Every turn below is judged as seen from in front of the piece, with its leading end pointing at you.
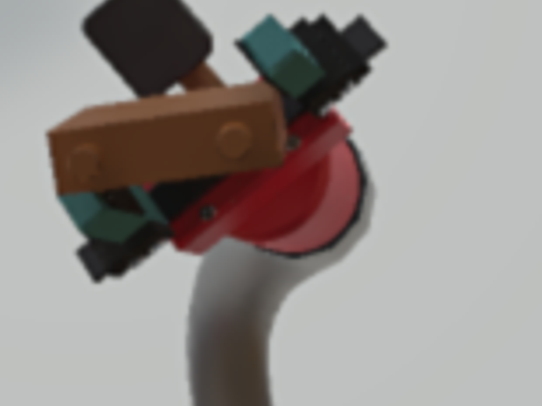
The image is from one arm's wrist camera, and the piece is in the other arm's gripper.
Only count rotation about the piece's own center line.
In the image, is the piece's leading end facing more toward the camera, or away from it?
Toward

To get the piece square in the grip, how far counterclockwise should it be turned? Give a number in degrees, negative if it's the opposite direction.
+31

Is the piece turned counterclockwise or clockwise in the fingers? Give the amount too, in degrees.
31° clockwise
